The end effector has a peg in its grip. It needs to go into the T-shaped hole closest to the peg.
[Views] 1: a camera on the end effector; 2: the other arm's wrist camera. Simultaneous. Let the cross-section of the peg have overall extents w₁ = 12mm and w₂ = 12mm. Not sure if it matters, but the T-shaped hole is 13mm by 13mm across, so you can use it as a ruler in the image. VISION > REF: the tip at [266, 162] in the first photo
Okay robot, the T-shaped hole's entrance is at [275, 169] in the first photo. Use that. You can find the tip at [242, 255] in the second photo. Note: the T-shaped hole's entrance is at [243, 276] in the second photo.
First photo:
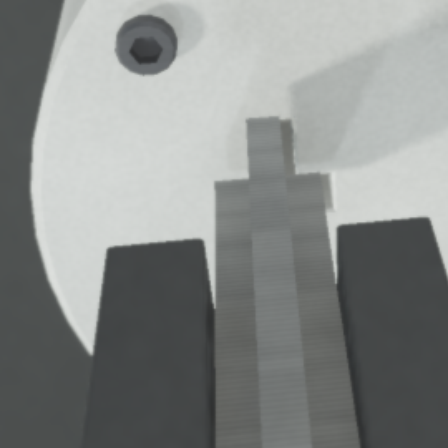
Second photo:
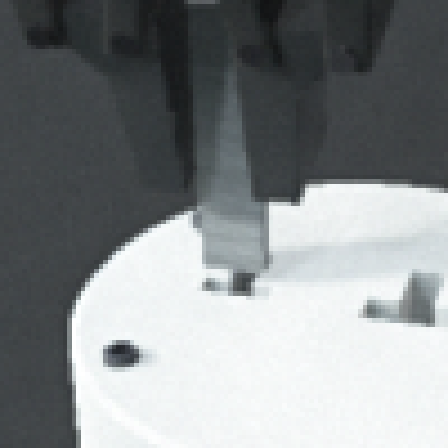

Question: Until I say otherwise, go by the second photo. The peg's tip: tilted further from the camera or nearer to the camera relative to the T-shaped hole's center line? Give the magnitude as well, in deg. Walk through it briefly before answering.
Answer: Tip at [242, 255]
30 mm back along its center line: [235, 110]
If it were straight, that would be at [236, 110]
The difference has a component of 0.5 px further from the camera
At about 2.37 px/mm, that's 0.5 / 2.37 = 0.2 mm
Its rear end leans asin(0.2 / 30) = 0° that way
So: 0 degrees
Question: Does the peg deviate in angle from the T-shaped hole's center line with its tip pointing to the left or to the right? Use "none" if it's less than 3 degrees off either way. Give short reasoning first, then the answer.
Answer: Tip at [242, 255]
30 mm back along its center line: [235, 110]
If it were straight, that would be at [236, 110]
The difference has a component of 0.8 px to the left
At about 5.56 px/mm, that's 0.8 / 5.56 = 0.1 mm
Its rear end leans asin(0.1 / 30) = 0° that way
So: none
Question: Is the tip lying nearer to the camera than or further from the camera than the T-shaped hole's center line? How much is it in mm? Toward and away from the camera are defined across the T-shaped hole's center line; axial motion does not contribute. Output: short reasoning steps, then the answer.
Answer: The second photo: tip at [242, 255], T-shaped hole at [243, 276]
The first photo: tip at [266, 162], T-shaped hole at [275, 169]
Let g be the gap along the axis, d the offset away from the second photo's camera, and s the offset to the right in the second photo
s ≈ -0.1 mm
In the second photo it looks 4.1 mm out along the axis: 0.86 g + 0.51 d = 4.1
In the first photo it looks -0.9 mm out along the axis: 0.55 g - 0.8 d - 0.24 s = -0.9
Solving: g = 2.9 mm, d = 3.1 mm
So: 3.1 mm further
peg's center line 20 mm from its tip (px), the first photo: [274, 272]
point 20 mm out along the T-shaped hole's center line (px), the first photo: [286, 277]
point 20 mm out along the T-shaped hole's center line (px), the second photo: [239, 182]
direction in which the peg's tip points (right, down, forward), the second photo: [0.07, 0.87, 0.49]
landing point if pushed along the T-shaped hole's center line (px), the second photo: [242, 268]
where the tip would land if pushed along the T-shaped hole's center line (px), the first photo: [265, 148]
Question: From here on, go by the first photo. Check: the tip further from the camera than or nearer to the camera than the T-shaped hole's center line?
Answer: nearer
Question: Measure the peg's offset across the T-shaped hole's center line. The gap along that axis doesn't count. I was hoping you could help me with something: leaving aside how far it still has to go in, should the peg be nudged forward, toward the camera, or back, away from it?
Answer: back
